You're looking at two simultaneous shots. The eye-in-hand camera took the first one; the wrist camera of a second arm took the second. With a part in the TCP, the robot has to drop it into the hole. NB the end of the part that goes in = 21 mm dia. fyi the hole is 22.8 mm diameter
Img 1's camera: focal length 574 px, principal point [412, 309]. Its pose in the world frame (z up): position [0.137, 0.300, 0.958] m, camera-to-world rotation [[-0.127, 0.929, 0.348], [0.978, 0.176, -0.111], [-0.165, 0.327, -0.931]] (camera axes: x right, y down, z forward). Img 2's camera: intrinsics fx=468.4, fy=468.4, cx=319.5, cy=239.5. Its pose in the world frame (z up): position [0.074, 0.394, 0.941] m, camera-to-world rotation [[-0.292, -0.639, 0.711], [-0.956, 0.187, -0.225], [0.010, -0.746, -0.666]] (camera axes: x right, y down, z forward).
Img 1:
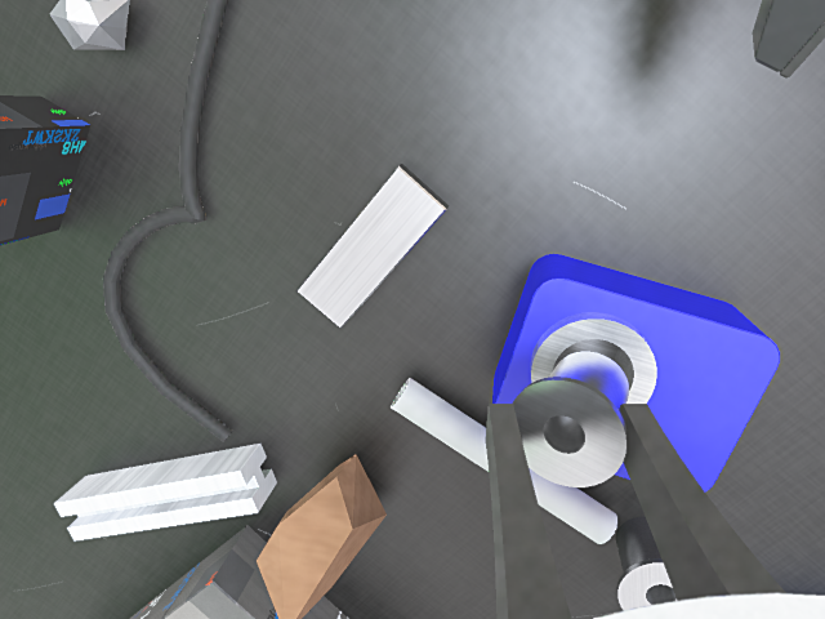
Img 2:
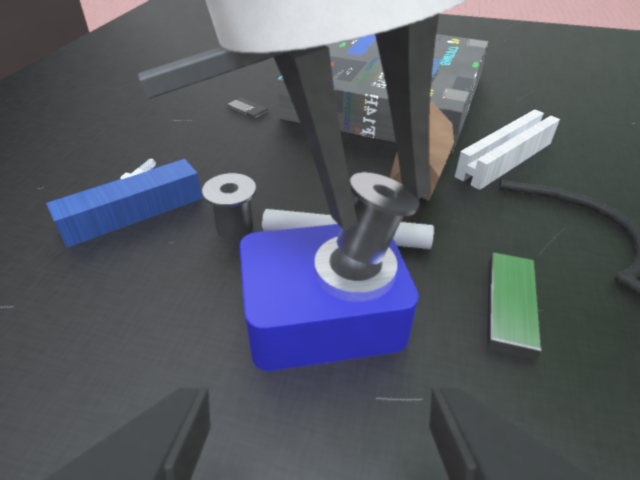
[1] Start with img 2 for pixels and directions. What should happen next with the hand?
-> Tilt the part's back end 16° left and 11° toward the camera, pivoting on its leading end. Shift the part 1.4 mm left and 1.0 mm toward the camera. Then guide it straight in.
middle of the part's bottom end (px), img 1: [589, 386]
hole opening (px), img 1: [592, 375]
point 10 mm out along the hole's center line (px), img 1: [597, 391]
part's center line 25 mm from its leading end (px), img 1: [567, 428]
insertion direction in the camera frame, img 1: [0.16, -0.33, 0.93]
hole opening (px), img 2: [355, 261]
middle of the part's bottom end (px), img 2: [360, 248]
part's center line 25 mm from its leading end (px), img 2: [382, 197]
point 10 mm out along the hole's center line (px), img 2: [357, 244]
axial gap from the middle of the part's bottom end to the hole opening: 7.0 mm
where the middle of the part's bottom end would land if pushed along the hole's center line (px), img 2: [359, 260]
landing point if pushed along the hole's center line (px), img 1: [586, 375]
